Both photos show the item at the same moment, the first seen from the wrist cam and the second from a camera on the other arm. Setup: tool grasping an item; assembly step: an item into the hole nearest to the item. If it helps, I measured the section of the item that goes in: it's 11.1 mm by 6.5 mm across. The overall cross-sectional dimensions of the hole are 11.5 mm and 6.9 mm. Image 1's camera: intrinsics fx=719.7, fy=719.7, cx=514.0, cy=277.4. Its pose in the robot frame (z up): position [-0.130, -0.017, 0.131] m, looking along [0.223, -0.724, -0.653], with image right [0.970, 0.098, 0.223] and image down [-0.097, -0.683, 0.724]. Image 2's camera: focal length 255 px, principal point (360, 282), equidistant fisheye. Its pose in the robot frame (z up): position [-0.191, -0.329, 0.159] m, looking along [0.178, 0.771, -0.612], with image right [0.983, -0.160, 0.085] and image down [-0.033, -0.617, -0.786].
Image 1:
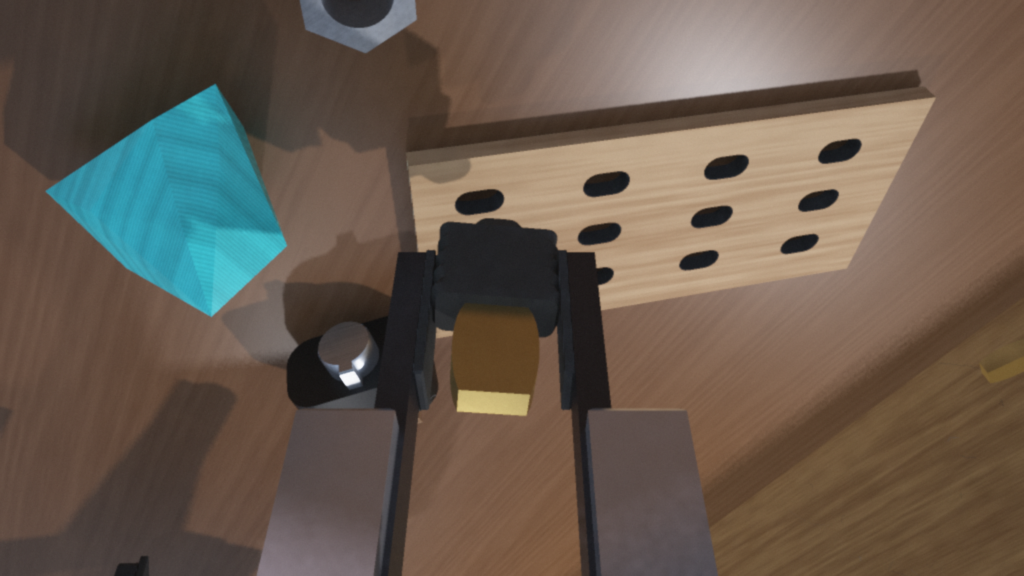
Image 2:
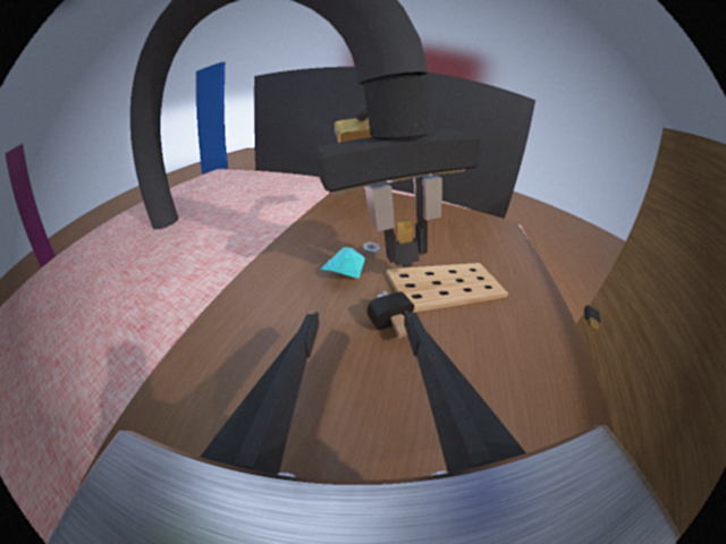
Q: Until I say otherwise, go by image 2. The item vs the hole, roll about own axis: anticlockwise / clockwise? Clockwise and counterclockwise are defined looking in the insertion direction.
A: Clockwise
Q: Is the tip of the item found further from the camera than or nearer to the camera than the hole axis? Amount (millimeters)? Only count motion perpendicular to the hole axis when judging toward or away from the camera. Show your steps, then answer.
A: Image 2: leading end at (407, 266), hole at (404, 275)
Image 1: leading end at (498, 230), hole at (479, 202)
Let g be the gap along the axis, d the offset away from image 2's camera, and s the offset to the right in image 2
s ≈ 1.1 mm
In image 2 it looks 10.6 mm out along the axis: 0.82 g + 0.57 d = 10.6
In image 1 it looks 7.0 mm out along the axis: 0.68 g - 0.56 d + 0.48 s = 7.0
Solving: g = 11.4 mm, d = 2.2 mm
Answer: Further, 2.2 mm
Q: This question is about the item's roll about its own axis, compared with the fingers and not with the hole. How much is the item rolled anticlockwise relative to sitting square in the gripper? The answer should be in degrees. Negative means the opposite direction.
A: -6
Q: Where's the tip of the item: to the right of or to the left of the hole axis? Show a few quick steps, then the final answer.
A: Leading end at (407, 266), hole at (404, 275)
Gap along the axis ≈ 11.4 mm
Pushed straight in, it lands at (405, 274)
Its miss has a component of 1.0 px to the right
Scale that way ≈ 0.94 px/mm
Offset = 1.0 / 0.94 = 1.1 mm
Answer: Right
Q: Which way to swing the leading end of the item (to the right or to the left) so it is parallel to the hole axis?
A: Left
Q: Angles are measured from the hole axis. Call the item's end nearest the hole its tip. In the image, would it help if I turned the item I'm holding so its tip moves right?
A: No
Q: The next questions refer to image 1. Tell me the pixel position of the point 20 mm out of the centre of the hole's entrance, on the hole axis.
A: (497, 262)
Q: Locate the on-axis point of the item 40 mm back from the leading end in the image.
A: (494, 360)
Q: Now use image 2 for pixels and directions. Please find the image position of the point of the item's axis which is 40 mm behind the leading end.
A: (404, 230)
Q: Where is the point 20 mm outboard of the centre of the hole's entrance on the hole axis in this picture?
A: (407, 259)
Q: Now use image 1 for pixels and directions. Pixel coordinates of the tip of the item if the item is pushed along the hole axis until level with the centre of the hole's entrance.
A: (488, 196)
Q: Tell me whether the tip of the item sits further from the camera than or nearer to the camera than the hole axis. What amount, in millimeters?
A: Nearer, 0.9 mm
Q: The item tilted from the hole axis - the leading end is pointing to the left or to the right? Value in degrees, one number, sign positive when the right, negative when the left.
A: 11
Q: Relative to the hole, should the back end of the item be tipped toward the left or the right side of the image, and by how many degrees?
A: Toward the right side, 11 degrees
